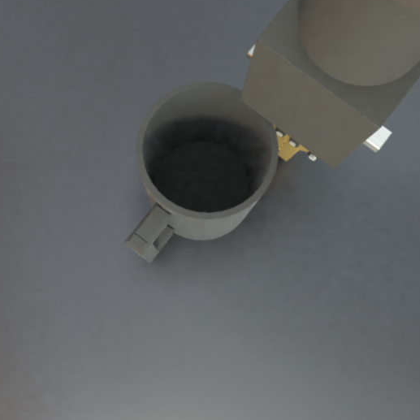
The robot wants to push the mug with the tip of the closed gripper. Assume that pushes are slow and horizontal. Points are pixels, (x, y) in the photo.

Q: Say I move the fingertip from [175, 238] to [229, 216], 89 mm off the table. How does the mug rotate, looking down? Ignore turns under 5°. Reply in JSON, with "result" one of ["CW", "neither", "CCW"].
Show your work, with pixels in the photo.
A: In the photo, it goes mostly right.
The center of mass is at [197, 181]. Projected to the push's height, it's at [199, 163].
The push's line passes below the center of mass.
Pushing right, below the center of mass, turns it counterclockwise.
Answer: {"result": "CCW"}
